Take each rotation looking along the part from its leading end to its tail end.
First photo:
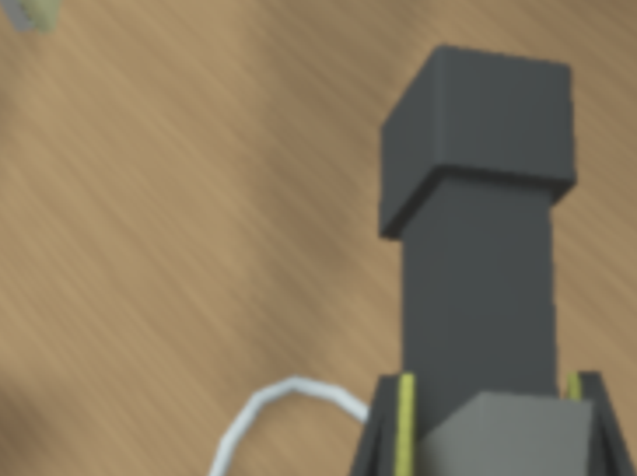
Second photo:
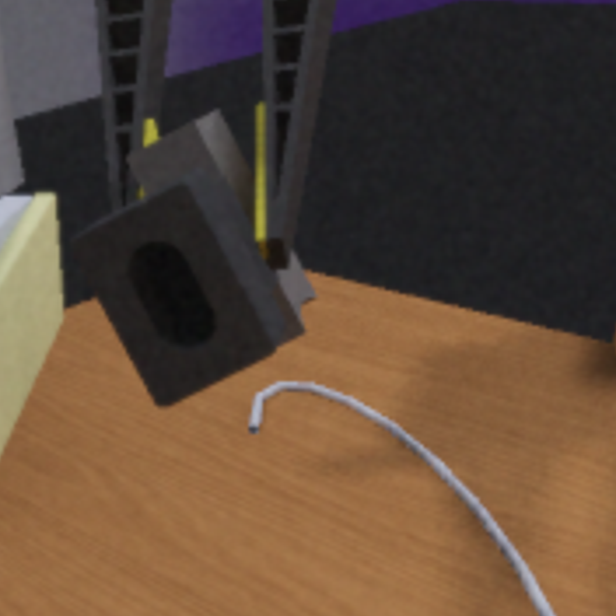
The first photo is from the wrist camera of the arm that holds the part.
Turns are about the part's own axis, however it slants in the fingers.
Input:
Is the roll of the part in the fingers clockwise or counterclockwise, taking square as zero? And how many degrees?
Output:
20° counterclockwise

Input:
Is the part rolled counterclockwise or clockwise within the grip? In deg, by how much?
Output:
20° counterclockwise
